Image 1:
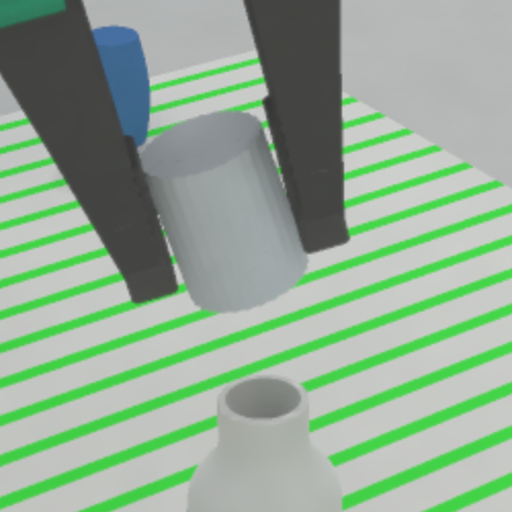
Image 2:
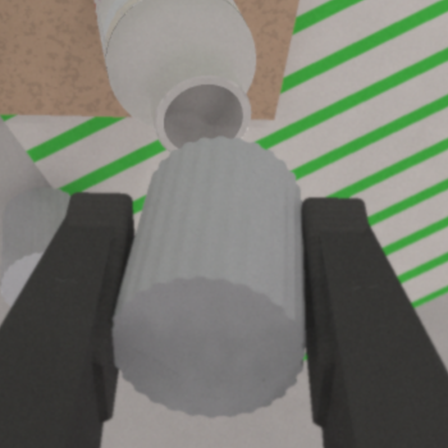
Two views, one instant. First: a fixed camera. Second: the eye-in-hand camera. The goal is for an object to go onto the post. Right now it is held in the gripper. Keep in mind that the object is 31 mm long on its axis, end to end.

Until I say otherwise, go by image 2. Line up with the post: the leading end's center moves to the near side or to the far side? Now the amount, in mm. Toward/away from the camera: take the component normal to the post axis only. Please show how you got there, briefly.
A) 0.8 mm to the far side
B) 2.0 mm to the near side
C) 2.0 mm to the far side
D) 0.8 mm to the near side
Image 2: leading end at (224, 201), post at (203, 120)
Image 1: leading end at (249, 276), post at (263, 398)
Let g be the gap along the axis, d the offset away from image 2's camera, and s the offset to the right in image 2
s ≈ -1.5 mm
In image 2 it looks 13.1 mm out along the axis: 0.54 g + 0.84 d + 0.01 s = 13.1
In image 1 it looks 23.7 mm out along the axis: 0.84 g - 0.49 d + 0.23 s = 23.7
Solving: g = 27.4 mm, d = -2.0 mm
=> C

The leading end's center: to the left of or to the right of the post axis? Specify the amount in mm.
Left, 1.5 mm

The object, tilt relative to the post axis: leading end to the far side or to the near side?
Far side

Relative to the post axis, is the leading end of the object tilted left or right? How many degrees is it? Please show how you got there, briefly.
Leading end at (224, 201)
30 mm back along its center line: (206, 347)
If it were straight, that would be at (275, 346)
The difference has a component of 65.3 px left
At about 8.09 px/mm, that's 65.3 / 8.09 = 8.1 mm
Its tail end leans asin(8.1 / 30) = 16° that way, so its leading end points right
=> Right, 16 deg
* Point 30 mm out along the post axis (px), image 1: (260, 267)
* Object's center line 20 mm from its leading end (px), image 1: (217, 191)
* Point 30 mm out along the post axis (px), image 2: (240, 218)
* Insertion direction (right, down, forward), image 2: [-0.20, -0.50, 0.84]
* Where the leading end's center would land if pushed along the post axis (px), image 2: (193, 113)
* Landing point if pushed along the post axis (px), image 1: (251, 395)
